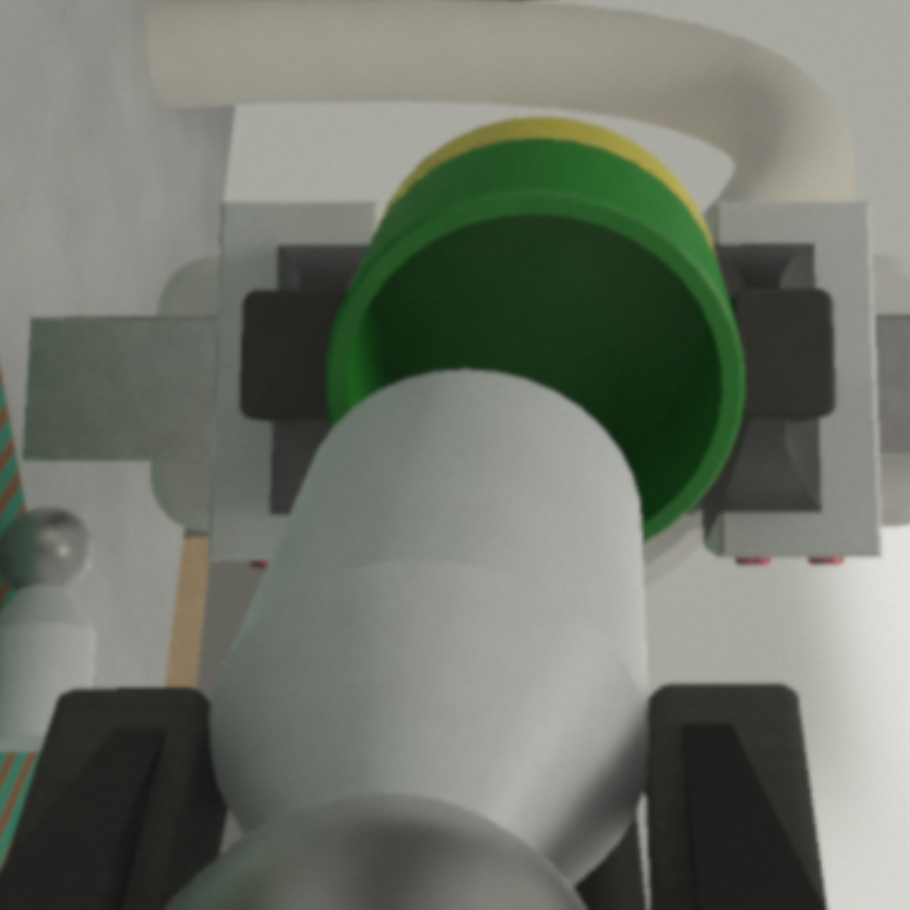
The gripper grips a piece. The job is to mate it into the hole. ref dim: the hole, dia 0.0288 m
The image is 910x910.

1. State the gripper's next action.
Move the piece 4 mm right and 9 mm to the near side. Then slide it straight in.

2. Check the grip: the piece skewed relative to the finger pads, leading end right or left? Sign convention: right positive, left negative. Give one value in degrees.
1

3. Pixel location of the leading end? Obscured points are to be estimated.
(472, 521)

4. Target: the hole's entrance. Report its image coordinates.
(535, 392)

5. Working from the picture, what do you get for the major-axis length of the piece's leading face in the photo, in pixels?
324

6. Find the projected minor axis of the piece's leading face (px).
281

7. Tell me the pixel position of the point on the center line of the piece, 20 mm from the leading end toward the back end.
(440, 690)

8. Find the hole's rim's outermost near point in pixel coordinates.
(556, 215)

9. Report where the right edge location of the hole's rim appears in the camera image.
(720, 411)

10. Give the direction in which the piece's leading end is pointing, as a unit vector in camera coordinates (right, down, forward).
[0.01, -0.35, 0.94]

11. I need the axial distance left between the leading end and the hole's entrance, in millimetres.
5

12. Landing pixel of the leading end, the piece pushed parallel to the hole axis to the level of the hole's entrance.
(476, 488)

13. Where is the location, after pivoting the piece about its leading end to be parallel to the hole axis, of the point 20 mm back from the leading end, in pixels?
(448, 690)

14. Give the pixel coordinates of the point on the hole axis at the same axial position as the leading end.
(533, 421)
